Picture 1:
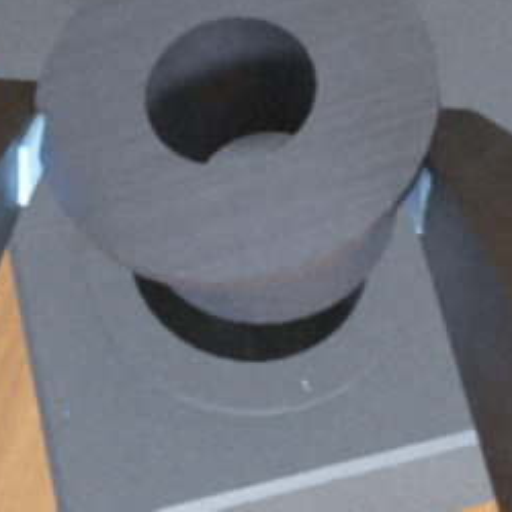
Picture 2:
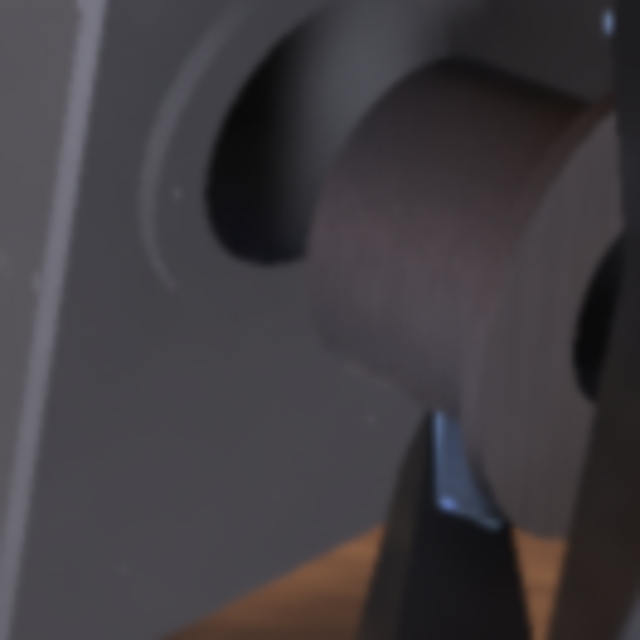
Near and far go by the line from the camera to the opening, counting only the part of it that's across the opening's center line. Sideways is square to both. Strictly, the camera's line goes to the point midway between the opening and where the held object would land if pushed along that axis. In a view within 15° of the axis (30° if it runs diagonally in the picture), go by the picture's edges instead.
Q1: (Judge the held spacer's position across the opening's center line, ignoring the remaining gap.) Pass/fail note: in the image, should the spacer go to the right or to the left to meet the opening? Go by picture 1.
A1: To the left

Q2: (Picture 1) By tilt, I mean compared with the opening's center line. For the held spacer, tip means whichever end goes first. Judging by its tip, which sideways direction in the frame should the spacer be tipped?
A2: Left

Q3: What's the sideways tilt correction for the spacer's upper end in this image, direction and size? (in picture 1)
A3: Right, 12.2°

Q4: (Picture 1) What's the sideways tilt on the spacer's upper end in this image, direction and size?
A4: Left, 12.2°
